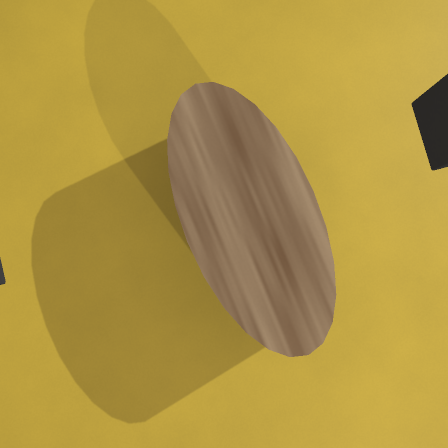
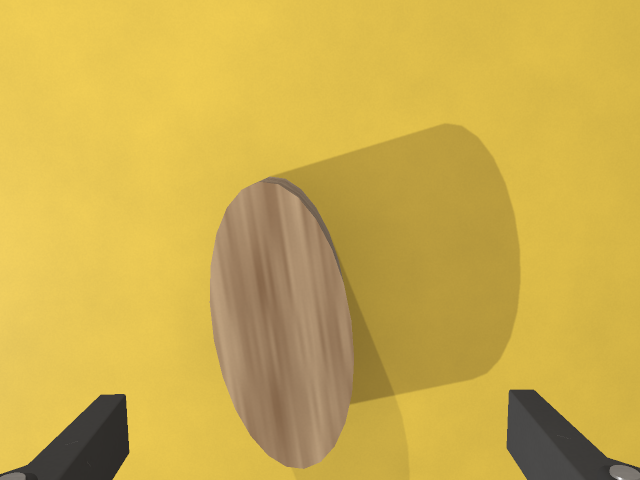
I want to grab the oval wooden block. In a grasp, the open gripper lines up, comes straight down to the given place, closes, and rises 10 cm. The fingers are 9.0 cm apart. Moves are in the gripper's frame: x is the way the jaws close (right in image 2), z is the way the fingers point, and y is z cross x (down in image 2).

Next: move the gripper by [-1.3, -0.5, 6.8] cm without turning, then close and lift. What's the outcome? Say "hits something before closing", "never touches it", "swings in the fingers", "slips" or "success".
success

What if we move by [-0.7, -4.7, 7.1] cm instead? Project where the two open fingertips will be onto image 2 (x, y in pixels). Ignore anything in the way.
[166, 200] and [426, 198]

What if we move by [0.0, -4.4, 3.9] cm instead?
[161, 220] and [469, 217]
